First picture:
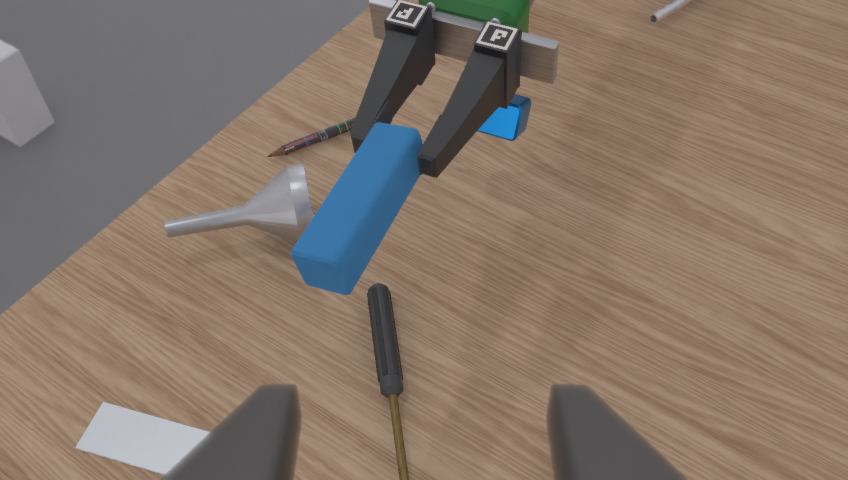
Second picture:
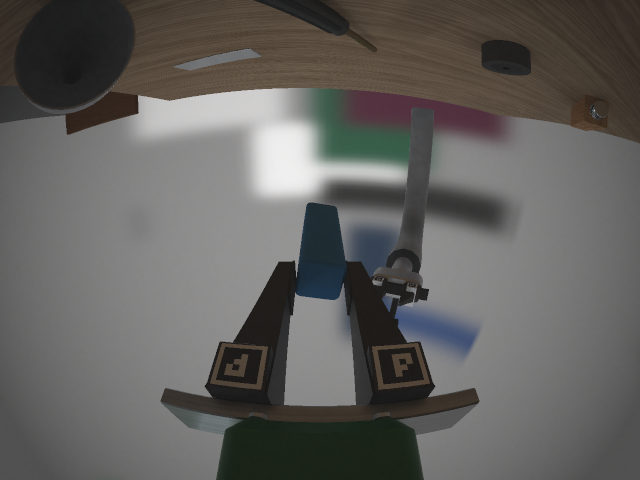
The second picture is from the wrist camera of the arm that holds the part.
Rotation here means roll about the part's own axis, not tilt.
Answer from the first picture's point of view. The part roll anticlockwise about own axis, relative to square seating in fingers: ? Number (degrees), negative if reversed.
+9.5
